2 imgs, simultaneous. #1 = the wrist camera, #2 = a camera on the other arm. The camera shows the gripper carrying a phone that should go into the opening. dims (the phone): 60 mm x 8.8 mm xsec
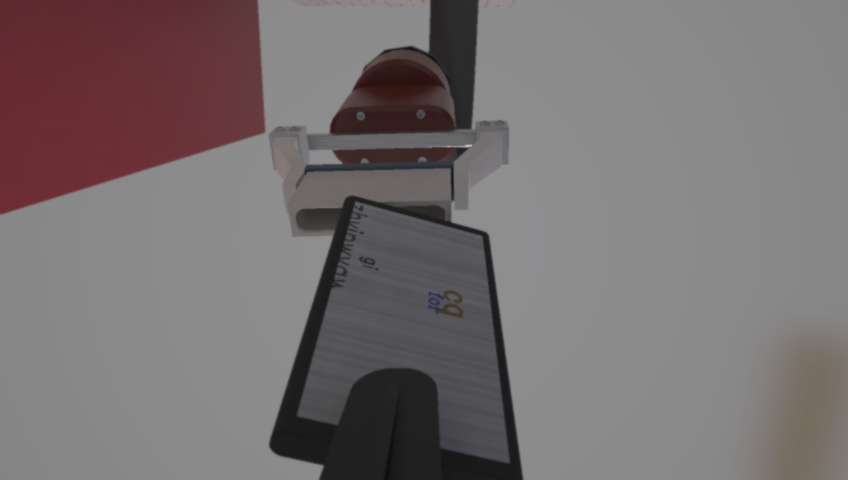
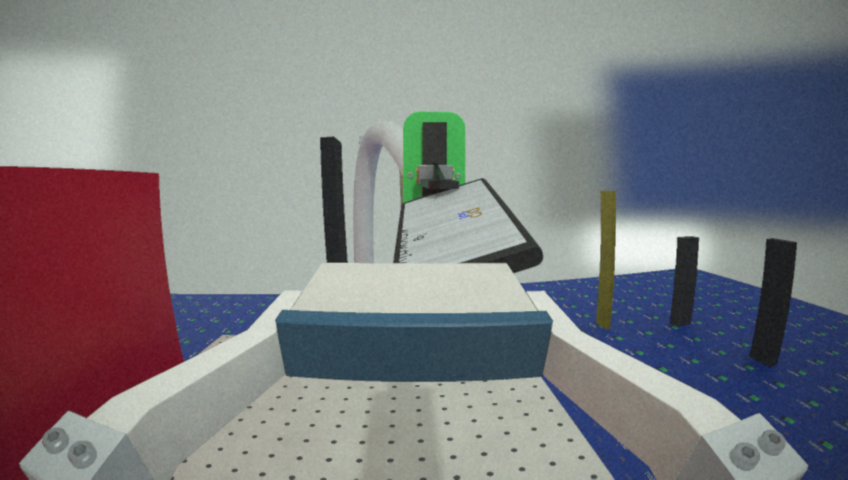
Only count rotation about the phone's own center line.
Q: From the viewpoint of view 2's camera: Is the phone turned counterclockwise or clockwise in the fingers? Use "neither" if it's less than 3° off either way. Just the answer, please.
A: counterclockwise
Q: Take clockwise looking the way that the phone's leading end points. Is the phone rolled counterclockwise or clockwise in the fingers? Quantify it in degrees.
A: clockwise, 19°
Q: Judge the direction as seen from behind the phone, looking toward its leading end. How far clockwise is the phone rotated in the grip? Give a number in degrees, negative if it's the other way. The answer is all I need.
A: 19
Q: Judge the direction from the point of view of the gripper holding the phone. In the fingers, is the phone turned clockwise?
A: yes
